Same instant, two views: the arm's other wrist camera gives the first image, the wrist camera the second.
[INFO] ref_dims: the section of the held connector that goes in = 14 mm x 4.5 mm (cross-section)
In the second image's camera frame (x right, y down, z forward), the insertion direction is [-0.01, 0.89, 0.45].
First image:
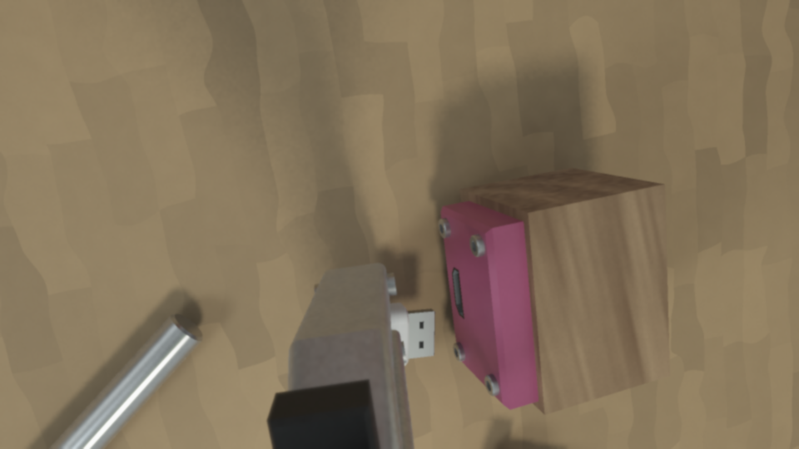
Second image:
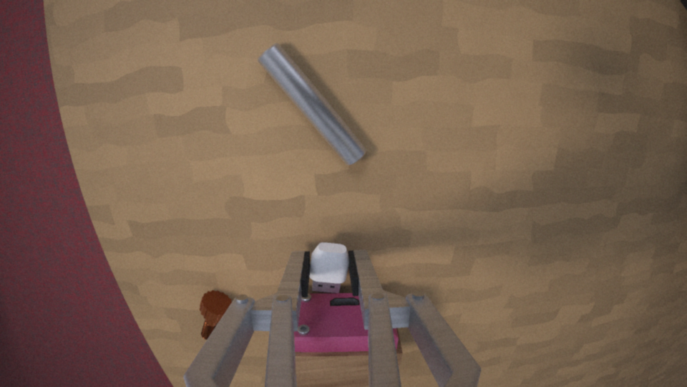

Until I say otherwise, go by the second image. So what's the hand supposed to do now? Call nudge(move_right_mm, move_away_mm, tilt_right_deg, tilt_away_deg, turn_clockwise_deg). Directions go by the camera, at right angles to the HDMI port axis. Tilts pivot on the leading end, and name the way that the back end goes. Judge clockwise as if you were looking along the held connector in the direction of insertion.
nudge(10.2, 0.6, -9, 0, 1)
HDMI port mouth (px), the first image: [457, 292]
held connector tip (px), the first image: [432, 331]
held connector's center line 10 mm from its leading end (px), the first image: [400, 334]
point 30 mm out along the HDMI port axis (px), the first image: [362, 314]
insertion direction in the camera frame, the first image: [0.95, -0.19, 0.26]
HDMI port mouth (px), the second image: [344, 301]
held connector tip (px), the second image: [325, 289]
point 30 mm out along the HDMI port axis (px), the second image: [345, 257]
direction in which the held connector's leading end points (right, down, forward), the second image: [-0.15, 0.88, 0.44]
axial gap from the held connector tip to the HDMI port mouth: 10 mm
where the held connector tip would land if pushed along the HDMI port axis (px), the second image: [325, 302]
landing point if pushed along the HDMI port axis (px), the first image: [461, 323]
